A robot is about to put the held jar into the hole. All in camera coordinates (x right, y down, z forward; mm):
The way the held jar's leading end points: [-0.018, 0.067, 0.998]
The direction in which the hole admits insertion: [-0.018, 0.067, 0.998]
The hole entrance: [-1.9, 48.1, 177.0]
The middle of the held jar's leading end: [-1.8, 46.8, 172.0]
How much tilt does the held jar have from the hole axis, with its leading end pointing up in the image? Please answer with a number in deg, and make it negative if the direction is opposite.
0.0
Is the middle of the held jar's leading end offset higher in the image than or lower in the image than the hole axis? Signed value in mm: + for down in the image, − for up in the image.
-1.0
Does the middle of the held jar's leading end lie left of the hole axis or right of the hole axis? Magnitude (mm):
Right, 0.1 mm
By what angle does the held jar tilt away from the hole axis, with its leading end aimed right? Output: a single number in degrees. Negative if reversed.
0.0
